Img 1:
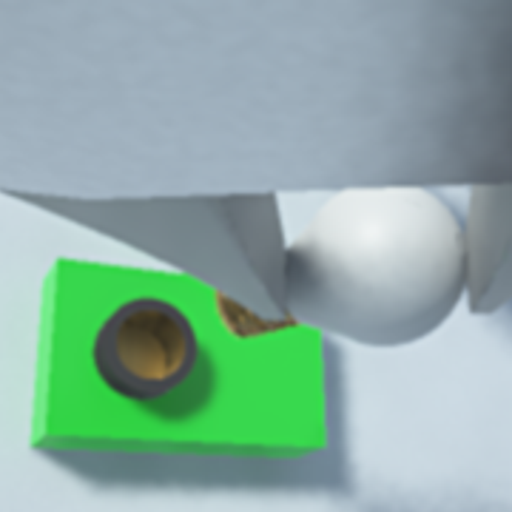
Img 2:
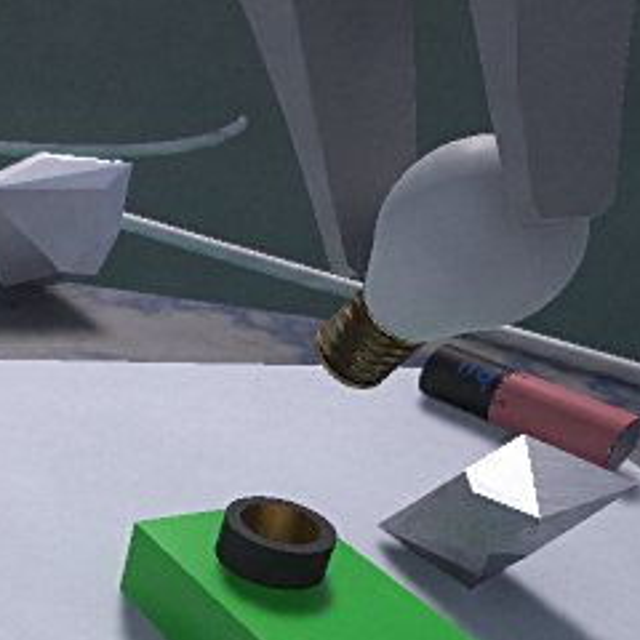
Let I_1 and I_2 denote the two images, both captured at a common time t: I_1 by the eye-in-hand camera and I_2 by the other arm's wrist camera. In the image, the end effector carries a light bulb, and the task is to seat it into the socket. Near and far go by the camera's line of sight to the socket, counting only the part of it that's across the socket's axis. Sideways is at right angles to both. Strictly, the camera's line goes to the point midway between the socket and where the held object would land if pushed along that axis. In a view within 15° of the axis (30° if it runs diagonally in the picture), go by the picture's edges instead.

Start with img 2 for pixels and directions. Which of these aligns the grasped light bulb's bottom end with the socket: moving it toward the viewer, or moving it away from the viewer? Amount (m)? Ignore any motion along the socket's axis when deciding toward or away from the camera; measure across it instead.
away, 0.0040 m
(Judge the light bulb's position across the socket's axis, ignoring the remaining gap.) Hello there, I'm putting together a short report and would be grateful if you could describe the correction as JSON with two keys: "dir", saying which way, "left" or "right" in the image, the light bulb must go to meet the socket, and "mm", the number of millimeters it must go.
{"dir": "left", "mm": 2.1}
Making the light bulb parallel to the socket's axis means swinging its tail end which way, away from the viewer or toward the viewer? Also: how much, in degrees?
away, 22.3 deg
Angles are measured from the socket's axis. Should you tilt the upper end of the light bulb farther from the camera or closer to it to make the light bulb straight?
farther
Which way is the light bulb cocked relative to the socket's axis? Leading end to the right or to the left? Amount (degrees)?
left, 23.1 deg
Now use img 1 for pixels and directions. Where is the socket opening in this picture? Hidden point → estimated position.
(151, 343)
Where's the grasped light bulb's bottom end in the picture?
(236, 303)
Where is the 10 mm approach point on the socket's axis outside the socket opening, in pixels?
(168, 329)
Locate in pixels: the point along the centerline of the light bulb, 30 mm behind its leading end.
(405, 257)
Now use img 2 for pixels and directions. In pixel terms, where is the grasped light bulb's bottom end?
(347, 358)
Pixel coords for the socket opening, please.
(280, 523)
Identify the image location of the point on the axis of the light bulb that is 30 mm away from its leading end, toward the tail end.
(497, 216)
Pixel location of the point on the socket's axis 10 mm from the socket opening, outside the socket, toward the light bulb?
(296, 470)
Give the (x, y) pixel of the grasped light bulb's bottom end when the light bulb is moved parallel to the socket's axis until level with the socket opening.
(290, 537)
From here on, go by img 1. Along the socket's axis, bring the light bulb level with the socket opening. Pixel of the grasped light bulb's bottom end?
(173, 352)
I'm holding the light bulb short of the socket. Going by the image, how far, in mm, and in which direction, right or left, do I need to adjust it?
4.3 mm, left
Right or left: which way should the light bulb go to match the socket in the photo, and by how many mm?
Left, 4.3 mm
